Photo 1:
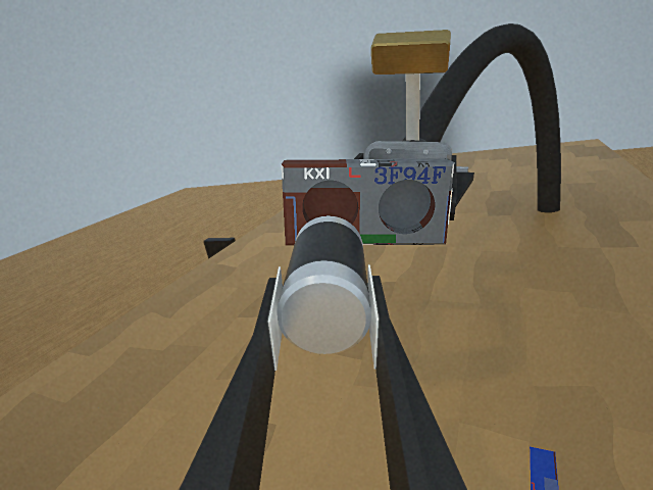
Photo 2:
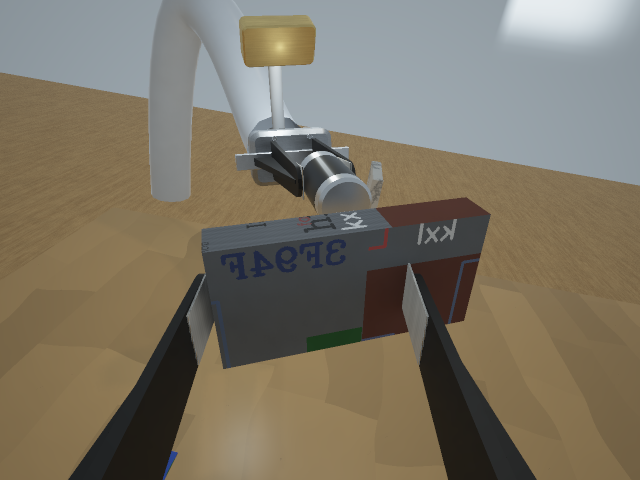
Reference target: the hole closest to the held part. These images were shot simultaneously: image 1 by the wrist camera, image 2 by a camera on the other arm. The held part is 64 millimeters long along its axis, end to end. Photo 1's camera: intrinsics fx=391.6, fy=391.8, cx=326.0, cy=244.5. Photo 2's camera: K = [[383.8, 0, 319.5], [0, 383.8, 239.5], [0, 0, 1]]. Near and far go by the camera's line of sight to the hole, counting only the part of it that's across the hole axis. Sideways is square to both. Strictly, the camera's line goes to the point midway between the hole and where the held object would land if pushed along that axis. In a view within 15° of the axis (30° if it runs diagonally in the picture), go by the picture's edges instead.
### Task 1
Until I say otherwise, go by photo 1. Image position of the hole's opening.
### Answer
[330, 208]

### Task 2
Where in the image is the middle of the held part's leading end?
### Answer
[328, 246]

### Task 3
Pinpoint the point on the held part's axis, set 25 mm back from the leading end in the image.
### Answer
[327, 269]

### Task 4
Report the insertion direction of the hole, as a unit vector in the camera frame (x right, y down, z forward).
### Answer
[0.02, -0.36, 0.93]

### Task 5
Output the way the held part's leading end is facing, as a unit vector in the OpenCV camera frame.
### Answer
[0.04, -0.40, 0.92]

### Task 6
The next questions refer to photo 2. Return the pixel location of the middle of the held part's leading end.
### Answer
[346, 205]

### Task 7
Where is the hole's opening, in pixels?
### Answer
[390, 260]

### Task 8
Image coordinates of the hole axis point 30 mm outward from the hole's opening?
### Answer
[366, 229]

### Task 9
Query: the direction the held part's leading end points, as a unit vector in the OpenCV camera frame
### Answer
[0.24, 0.45, -0.86]

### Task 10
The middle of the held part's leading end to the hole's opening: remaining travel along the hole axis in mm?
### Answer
64.0 mm

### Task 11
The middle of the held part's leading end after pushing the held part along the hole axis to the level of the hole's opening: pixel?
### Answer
[390, 264]

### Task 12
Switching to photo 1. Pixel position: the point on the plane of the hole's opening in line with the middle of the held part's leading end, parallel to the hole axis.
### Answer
[330, 211]

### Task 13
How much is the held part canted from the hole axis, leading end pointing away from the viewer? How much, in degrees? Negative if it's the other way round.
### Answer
-3

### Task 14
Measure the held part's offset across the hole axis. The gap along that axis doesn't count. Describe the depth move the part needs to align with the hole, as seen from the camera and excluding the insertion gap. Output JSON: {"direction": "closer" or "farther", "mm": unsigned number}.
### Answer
{"direction": "closer", "mm": 2.3}

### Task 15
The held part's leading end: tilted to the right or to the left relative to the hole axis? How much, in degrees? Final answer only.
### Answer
1 deg right

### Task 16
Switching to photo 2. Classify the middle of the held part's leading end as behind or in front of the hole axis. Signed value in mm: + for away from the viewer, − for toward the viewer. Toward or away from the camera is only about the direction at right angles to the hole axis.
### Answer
1.9

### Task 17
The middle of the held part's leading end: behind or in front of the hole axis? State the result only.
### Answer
behind

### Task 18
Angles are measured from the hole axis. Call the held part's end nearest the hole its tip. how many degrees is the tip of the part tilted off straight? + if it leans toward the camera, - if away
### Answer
+3°
